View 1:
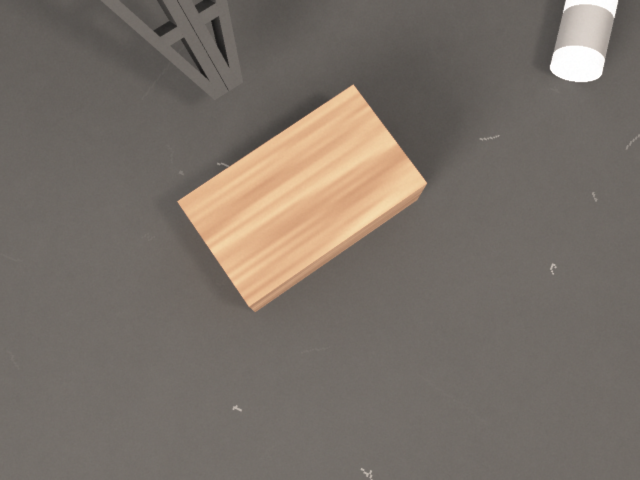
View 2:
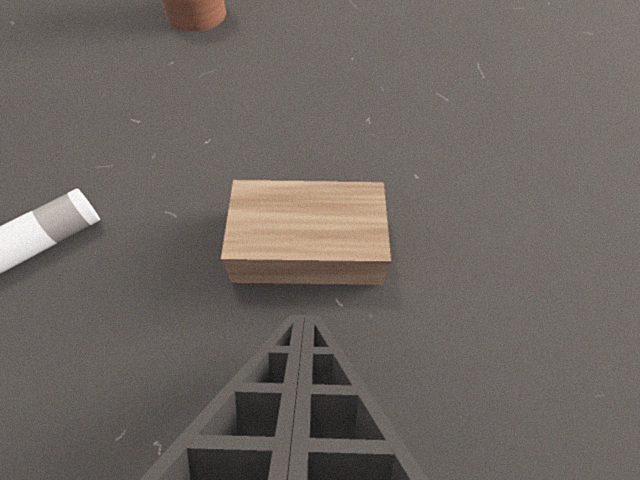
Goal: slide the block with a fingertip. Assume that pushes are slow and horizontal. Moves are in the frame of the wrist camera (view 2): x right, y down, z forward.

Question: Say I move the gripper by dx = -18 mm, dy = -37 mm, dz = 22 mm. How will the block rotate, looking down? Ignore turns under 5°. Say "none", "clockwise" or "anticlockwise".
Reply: clockwise

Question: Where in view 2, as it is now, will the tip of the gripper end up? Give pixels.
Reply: [263, 224]

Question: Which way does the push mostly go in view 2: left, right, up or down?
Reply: up
